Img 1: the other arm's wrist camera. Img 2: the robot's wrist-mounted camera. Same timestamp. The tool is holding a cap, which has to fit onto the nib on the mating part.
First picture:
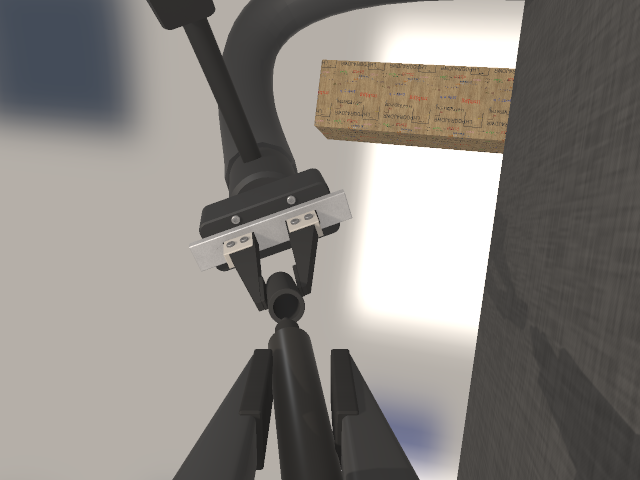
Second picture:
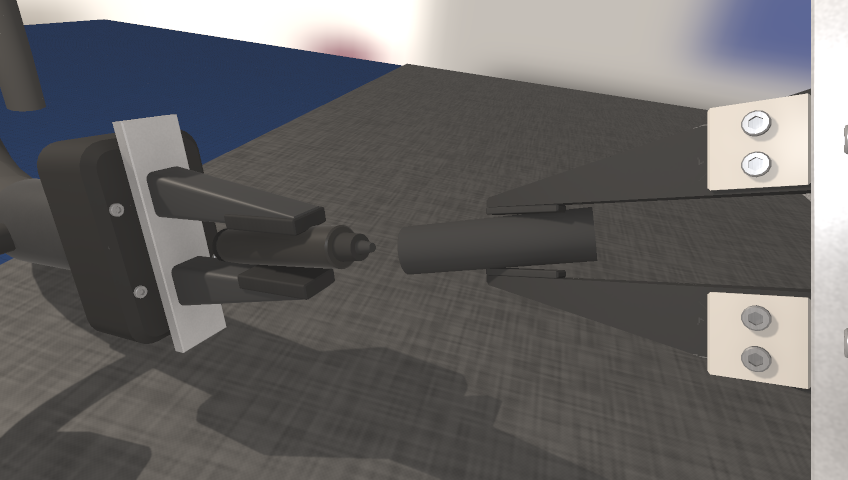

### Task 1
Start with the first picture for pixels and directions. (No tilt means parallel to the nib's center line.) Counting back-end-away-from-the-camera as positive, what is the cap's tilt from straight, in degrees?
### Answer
22 degrees

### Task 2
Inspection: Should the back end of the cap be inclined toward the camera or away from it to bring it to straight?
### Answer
The back end should be inclined 22° toward the camera.

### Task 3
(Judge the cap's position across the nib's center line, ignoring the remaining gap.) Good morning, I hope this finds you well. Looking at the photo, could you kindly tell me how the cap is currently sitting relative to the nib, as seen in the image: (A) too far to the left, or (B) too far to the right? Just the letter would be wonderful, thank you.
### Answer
B

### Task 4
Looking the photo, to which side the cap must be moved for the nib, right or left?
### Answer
Left

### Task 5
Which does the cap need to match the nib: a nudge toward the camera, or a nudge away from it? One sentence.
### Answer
It needs a nudge toward the camera.

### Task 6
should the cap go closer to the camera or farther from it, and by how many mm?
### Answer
closer to the camera, 2.1 mm
